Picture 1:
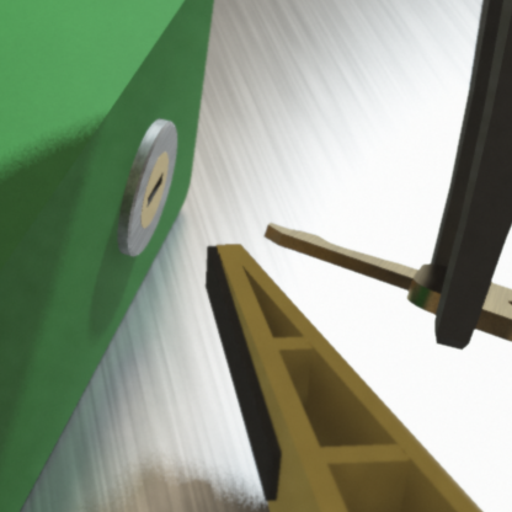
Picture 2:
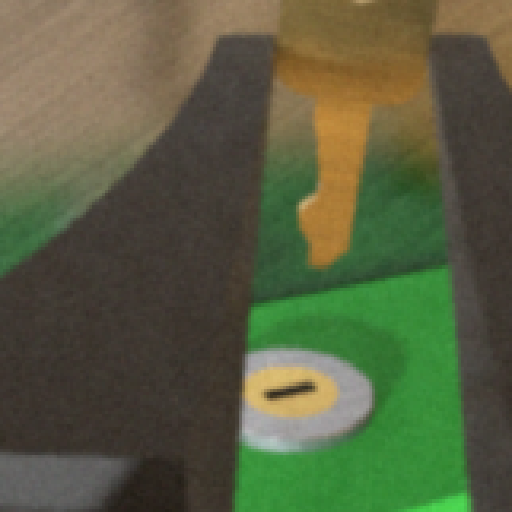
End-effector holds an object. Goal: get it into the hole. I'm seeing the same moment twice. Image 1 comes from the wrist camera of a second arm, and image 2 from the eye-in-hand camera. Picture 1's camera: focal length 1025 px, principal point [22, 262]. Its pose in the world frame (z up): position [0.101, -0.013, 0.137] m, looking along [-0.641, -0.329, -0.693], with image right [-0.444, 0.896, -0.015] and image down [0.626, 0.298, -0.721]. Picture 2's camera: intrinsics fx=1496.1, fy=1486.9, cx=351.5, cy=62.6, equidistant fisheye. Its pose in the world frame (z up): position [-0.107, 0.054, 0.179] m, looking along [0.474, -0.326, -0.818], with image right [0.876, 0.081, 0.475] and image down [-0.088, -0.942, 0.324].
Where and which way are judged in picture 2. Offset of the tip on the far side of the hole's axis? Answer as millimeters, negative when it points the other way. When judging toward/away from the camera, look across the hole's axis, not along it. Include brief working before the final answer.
Picture 2: tip at [317, 262], hole at [290, 391]
Picture 1: tip at [267, 229], hole at [154, 190]
Let g be the gap along the axis, d the offset away from picture 2's camera, and s the offset to the right in picture 2
s ≈ 2.7 mm
In picture 2 it looks 16.8 mm out along the axis: 0.84 g + 0.54 d = 16.8
In picture 1 it looks 1.2 mm across the axis (down is positive): 0.98 d + 0.22 s = 1.2
Solving: g = 19.6 mm, d = 0.6 mm
Answer: 0.6
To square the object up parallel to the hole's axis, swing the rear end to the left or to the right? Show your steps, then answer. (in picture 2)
Tip at [317, 262]
30 mm back along its center line: [352, 42]
If it were straight, that would be at [329, 43]
The difference has a component of 22.9 px to the right
At about 8.24 px/mm, that's 22.9 / 8.24 = 2.8 mm
Its rear end leans asin(2.8 / 30) = 5° that way, so its tip points to the left
Answer: left
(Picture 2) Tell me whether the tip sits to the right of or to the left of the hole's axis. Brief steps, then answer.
Tip at [317, 262], hole at [290, 391]
Gap along the axis ≈ 19.5 mm
Pushed straight in, it lands at [310, 389]
Its miss has a component of 20.1 px to the right
Scale that way ≈ 7.46 px/mm
Offset = 20.1 / 7.46 = 2.7 mm
Answer: right
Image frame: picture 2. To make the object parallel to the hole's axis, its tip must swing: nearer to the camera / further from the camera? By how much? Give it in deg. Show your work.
If it were straight, the object would be seen about 62° from end-on
It's seen about 65° from end-on
Its rear end leans 65 - 62 = 3° further from the camera, so its tip points nearer to the camera
Answer: further, 3 deg
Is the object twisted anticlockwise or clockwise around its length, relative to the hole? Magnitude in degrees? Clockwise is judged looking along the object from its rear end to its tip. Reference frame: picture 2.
clockwise, 28 deg
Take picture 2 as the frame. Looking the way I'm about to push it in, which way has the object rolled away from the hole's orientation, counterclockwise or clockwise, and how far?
Clockwise, 28°.
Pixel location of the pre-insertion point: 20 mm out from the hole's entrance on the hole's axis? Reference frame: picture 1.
[274, 223]
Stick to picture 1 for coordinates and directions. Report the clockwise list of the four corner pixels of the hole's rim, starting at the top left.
[162, 171], [161, 183], [146, 209], [147, 197]
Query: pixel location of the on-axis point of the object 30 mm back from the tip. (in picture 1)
[462, 297]
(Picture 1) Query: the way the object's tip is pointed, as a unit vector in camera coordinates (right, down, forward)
[-0.86, -0.34, 0.38]
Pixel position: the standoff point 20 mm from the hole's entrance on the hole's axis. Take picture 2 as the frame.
[296, 260]
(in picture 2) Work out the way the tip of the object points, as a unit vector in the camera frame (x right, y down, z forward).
[-0.15, 0.94, 0.29]
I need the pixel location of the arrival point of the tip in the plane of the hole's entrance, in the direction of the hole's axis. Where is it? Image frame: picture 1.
[149, 196]
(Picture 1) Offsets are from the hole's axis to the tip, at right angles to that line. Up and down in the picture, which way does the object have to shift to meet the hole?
Up
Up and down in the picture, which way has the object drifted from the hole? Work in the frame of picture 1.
Down
